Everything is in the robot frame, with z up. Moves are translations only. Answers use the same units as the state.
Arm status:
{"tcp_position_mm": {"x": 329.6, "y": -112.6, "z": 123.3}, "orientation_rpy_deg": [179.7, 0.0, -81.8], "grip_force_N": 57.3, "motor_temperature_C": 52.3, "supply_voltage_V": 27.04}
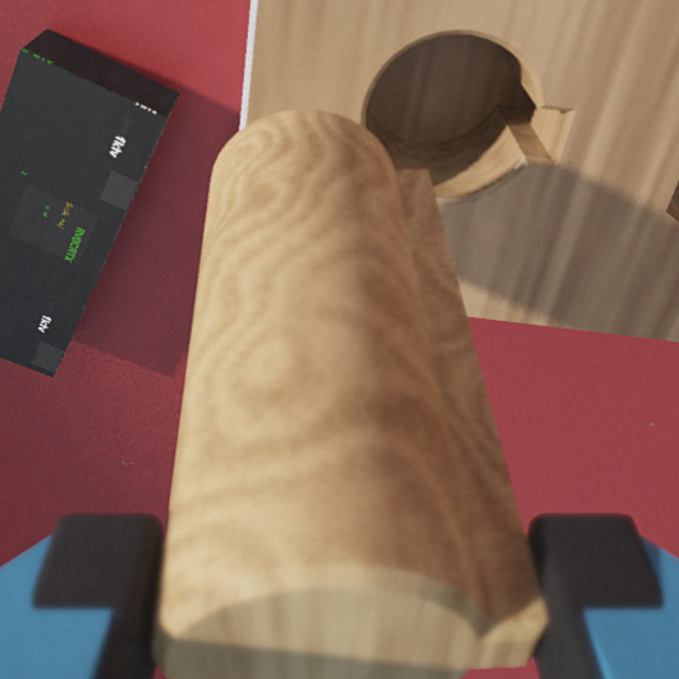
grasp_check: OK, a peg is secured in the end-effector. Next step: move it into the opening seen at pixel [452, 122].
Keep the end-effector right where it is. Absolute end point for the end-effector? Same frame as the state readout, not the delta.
{"x": 329.6, "y": -112.6, "z": 123.3}
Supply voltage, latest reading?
27.04 V
